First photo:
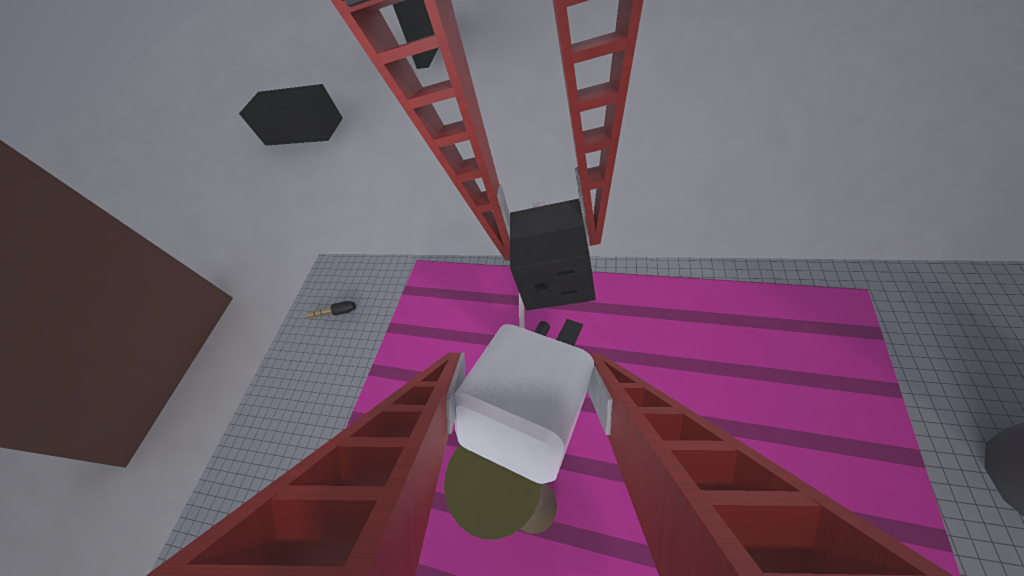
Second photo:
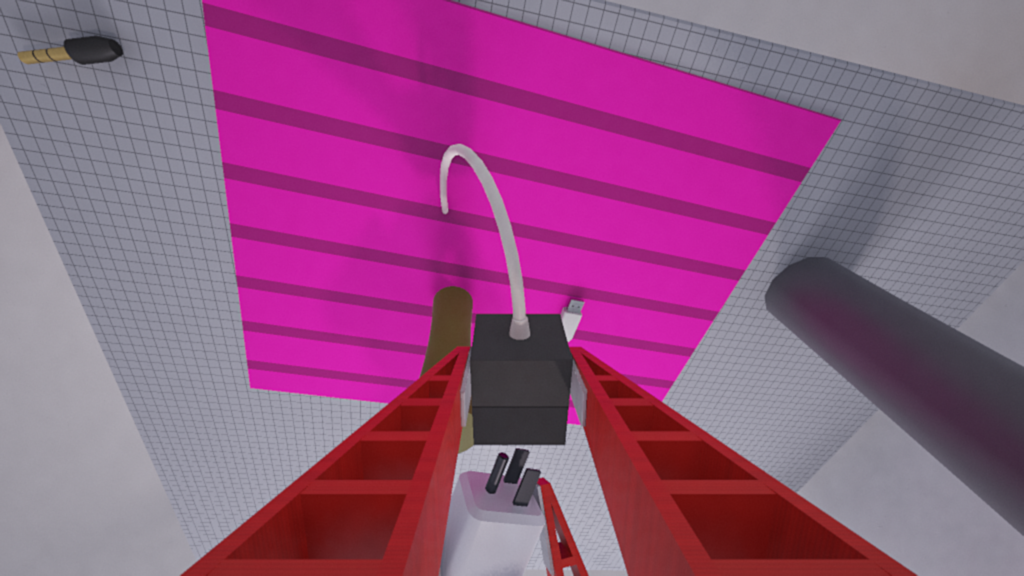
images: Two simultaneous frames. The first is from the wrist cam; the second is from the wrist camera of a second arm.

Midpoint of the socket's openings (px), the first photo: (555, 285)
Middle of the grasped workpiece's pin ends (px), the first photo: (559, 329)
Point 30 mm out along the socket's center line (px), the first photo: (561, 348)
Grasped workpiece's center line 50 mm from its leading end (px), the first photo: (503, 440)
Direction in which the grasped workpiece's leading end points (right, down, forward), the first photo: [0.42, -0.55, 0.72]
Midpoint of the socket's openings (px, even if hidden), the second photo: (518, 415)
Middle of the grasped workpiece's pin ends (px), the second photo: (517, 457)
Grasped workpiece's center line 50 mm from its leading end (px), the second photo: (474, 563)
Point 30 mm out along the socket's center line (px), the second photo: (517, 471)
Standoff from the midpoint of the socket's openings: 22.0 mm
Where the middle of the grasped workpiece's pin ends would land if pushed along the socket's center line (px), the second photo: (518, 415)
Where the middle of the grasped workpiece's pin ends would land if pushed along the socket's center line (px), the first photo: (555, 285)
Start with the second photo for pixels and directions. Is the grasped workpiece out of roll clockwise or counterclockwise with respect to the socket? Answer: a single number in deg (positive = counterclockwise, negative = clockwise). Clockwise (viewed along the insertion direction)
-14.6
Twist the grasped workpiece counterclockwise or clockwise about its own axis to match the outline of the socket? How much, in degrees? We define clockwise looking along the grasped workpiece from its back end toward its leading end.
Counterclockwise, 14.6°
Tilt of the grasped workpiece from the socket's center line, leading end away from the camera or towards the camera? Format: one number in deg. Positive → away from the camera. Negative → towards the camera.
19.2
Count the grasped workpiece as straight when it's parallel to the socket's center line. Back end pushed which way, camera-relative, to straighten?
Away from the camera.
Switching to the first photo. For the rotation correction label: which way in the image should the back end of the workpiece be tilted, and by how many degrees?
Right, 22.1°
